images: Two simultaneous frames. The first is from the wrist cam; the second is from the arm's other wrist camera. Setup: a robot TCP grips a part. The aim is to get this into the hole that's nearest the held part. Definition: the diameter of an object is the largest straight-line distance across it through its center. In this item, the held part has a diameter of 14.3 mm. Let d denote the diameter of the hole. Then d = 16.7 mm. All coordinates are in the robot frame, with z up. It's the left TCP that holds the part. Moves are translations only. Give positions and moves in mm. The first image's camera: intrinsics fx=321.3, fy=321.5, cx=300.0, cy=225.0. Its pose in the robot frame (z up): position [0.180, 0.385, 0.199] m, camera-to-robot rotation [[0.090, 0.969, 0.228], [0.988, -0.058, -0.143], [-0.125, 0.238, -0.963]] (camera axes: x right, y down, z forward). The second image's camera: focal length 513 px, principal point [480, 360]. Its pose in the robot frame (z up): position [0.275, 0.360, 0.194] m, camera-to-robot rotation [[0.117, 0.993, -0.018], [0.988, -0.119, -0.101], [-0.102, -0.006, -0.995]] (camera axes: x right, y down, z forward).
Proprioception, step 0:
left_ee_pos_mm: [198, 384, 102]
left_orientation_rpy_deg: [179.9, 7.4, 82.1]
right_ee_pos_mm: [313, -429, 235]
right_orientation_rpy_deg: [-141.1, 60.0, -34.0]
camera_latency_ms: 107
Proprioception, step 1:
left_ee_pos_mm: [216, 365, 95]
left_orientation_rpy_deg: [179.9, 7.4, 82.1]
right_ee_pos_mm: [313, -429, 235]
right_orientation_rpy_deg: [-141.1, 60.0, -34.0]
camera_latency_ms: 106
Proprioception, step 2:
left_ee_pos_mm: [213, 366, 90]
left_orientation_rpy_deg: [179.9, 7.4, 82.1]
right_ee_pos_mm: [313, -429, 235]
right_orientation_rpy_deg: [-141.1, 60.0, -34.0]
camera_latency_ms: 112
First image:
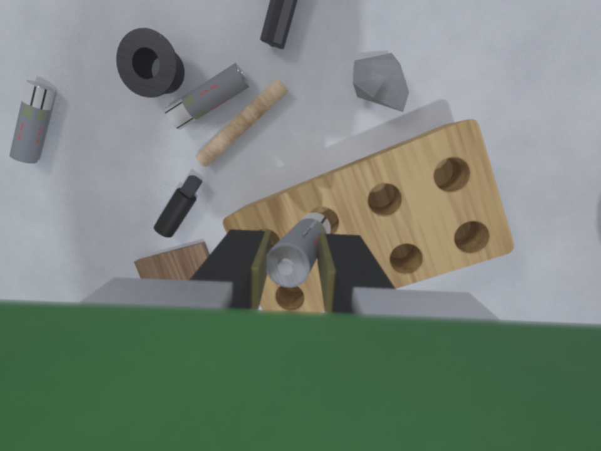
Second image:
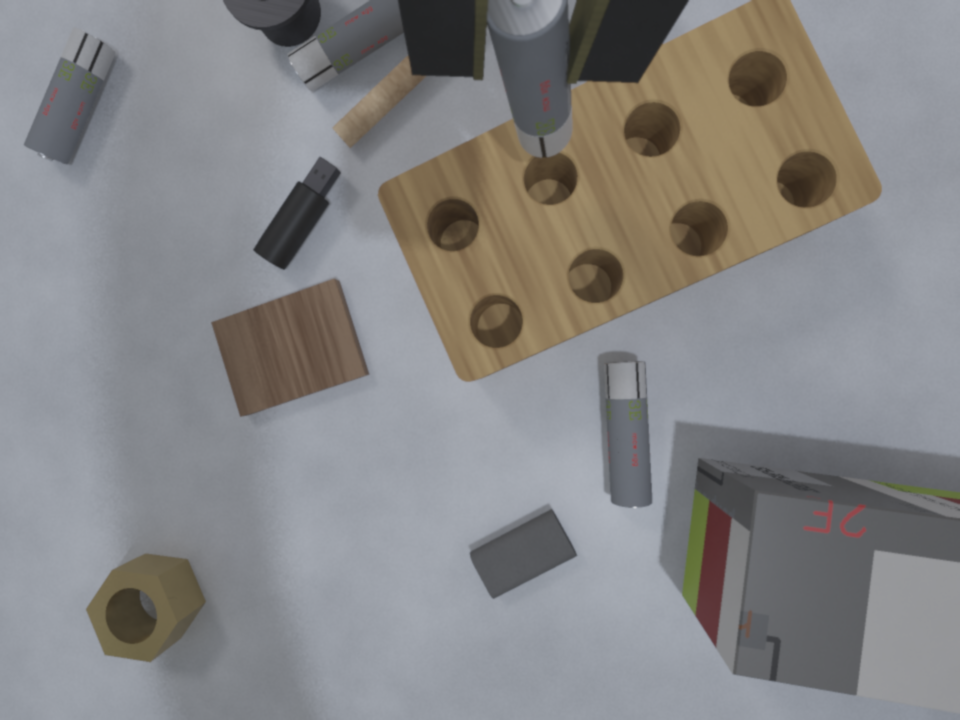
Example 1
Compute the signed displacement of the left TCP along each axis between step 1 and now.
[-3, 1, -5]
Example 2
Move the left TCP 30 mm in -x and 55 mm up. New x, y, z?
[183, 366, 145]
